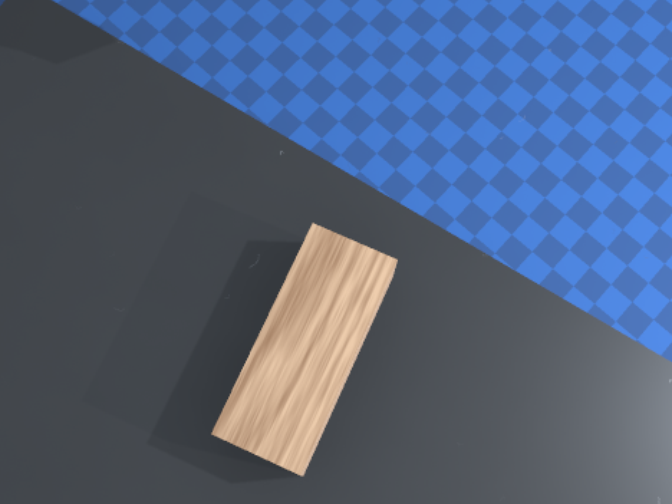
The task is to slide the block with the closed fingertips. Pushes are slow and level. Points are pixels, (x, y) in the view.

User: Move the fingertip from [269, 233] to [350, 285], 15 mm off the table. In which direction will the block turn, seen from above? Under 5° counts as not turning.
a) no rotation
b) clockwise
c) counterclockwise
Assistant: b
